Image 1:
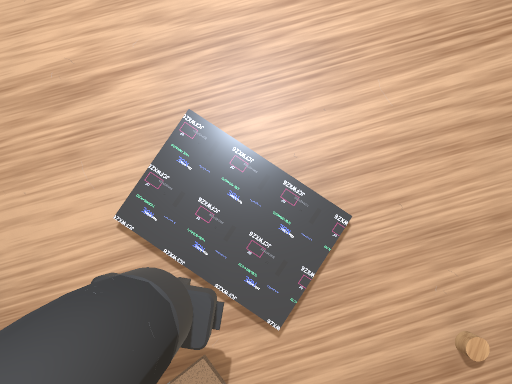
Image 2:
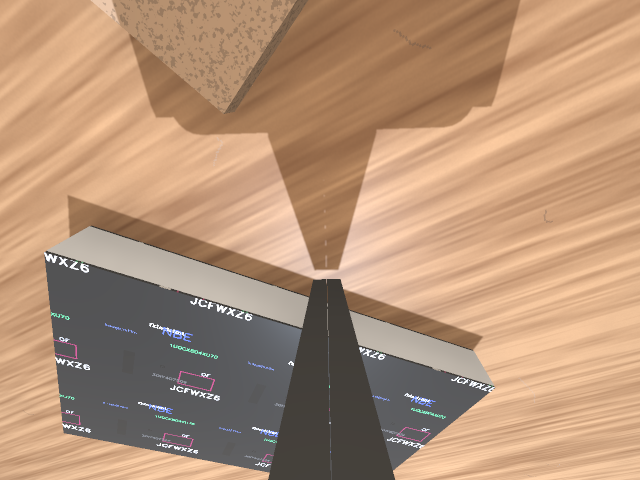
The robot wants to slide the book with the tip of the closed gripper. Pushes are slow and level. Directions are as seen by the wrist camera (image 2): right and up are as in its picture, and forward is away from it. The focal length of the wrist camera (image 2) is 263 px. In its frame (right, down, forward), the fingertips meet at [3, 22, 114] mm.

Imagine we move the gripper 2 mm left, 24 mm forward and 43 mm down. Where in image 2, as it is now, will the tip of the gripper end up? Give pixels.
[321, 364]

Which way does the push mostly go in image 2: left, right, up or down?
down

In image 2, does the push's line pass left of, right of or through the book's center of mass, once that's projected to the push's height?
Right of it

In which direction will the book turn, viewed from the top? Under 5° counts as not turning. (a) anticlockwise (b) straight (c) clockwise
c

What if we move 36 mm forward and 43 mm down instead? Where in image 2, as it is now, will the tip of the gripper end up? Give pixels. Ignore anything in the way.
[326, 355]

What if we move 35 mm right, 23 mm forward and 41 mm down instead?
[393, 360]

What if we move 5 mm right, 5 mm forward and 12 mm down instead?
[337, 316]

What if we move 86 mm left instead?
[129, 291]

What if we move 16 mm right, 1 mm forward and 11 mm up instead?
[363, 264]

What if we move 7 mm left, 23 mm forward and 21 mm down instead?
[312, 322]
